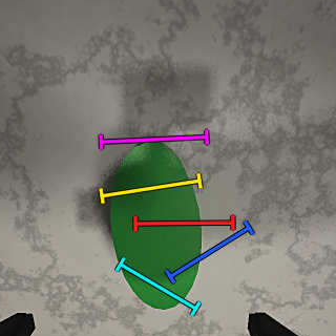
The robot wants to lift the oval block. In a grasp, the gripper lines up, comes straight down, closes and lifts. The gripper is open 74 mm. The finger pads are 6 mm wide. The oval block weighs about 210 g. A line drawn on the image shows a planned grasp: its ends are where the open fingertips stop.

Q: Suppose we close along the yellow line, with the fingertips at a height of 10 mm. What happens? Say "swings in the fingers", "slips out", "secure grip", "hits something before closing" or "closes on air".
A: secure grip
